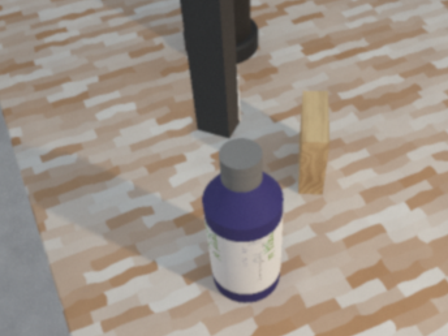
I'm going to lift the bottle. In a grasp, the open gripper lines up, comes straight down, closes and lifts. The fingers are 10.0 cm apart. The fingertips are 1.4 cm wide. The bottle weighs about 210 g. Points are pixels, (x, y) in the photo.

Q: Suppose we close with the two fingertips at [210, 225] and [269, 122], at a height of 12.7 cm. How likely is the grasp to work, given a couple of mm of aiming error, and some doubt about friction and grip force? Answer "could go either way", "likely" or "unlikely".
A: likely
